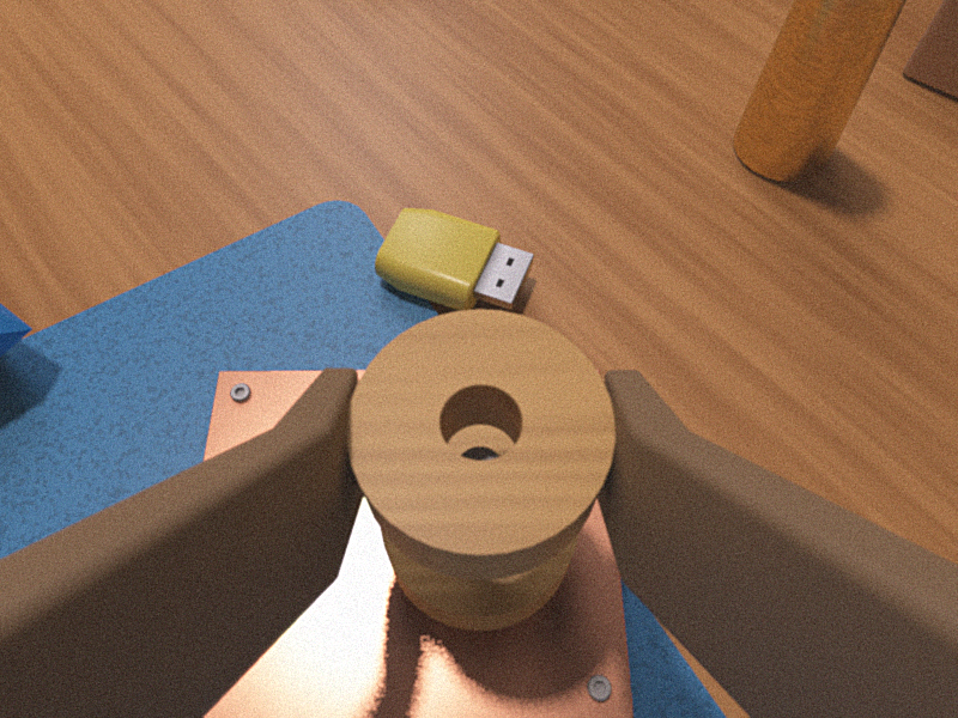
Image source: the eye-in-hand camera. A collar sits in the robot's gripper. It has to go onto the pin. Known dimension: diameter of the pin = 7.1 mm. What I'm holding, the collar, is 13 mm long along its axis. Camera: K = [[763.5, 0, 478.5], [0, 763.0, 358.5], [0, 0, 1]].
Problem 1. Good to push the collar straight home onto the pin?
Yes. It's lined up and straight, so guide it straight on.
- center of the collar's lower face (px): (480, 459)
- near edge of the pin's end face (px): (479, 490)
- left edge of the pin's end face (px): (456, 468)
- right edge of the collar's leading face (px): (600, 459)
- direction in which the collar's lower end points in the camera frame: [0.00, 0.49, 0.87]
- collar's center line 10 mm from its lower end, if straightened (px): (480, 430)
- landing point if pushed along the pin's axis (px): (480, 468)
